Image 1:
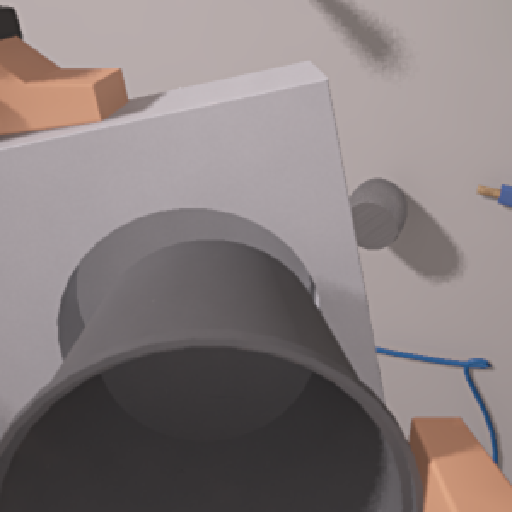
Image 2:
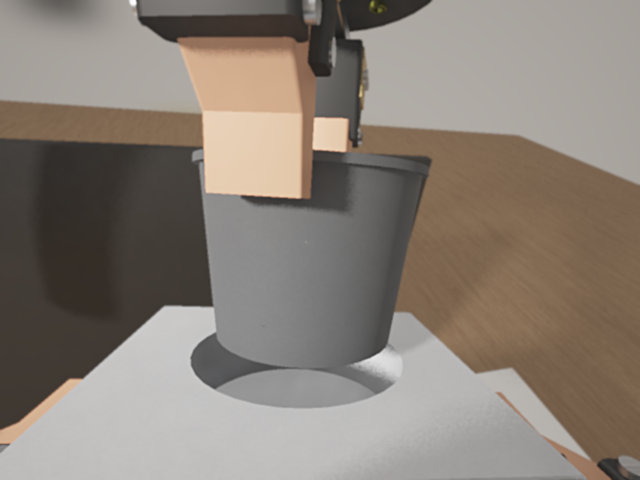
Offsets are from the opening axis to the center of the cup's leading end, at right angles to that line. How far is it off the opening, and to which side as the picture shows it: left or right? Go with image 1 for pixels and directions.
3.5 mm to the right
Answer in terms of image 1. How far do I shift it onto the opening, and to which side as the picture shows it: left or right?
3.5 mm to the left
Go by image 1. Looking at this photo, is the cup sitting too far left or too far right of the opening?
It's sitting too far right.
